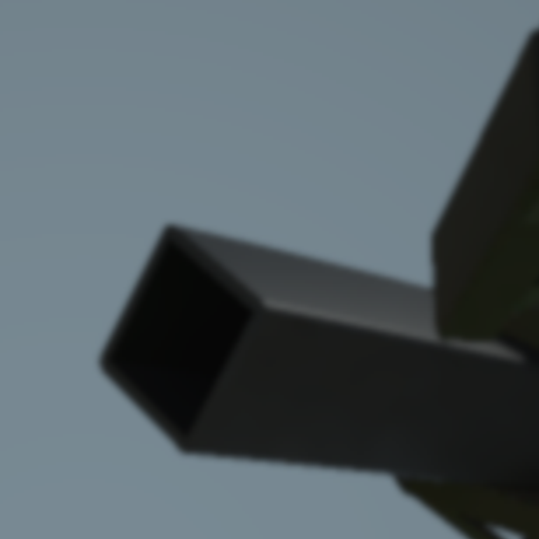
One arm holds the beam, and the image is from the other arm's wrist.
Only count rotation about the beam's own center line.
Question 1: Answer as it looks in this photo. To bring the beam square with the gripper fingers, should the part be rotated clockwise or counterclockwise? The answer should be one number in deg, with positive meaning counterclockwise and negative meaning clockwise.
+4.6

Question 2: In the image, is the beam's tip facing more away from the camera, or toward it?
toward

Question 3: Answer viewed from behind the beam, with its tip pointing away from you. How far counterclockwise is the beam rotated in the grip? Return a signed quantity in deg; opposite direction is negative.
+4.6
